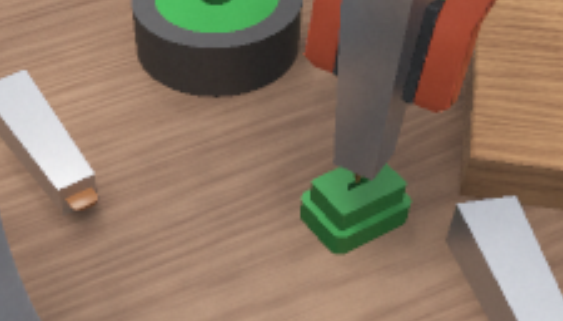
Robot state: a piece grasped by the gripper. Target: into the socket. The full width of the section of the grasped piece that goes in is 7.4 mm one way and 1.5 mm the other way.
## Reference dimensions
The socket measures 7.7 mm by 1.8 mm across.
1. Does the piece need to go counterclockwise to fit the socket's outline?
No
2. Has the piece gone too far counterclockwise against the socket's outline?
Yes
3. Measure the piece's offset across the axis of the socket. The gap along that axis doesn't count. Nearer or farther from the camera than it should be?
nearer
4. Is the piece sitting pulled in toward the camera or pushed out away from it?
Pulled in toward the camera, 8.3 mm.
